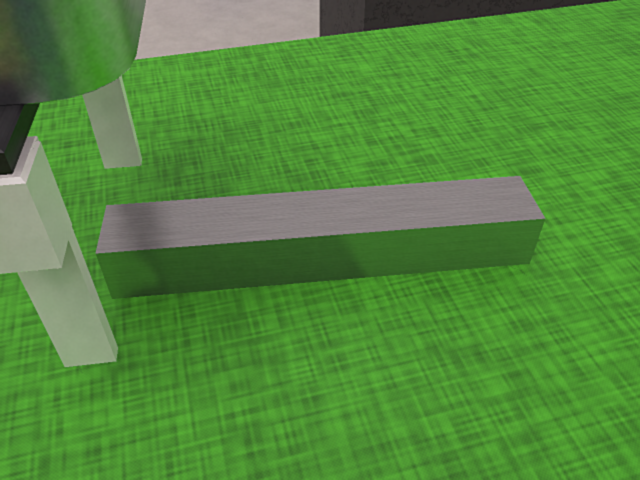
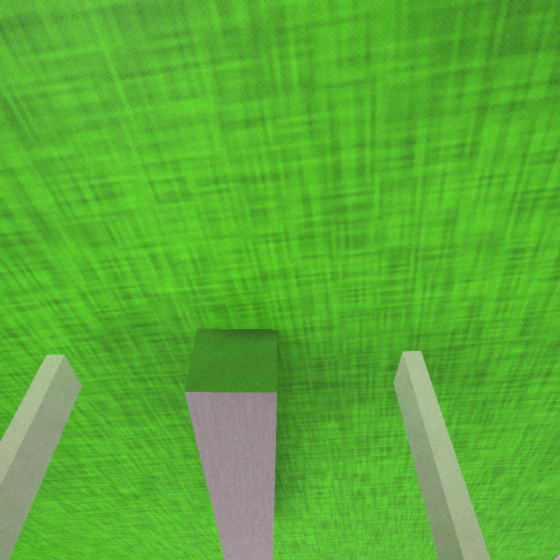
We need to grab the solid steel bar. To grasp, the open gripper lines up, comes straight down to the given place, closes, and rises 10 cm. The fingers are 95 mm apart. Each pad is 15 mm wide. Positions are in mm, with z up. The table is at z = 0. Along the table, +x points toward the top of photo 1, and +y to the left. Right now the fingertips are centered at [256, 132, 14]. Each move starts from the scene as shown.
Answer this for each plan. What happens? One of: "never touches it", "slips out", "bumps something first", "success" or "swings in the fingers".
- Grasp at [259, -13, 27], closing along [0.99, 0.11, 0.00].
never touches it
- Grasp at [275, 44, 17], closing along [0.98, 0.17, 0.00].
success
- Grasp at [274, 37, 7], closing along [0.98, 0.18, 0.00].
success
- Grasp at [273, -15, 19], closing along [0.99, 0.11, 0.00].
swings in the fingers
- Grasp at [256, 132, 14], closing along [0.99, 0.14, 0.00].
swings in the fingers
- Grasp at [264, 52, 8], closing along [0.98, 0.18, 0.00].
success
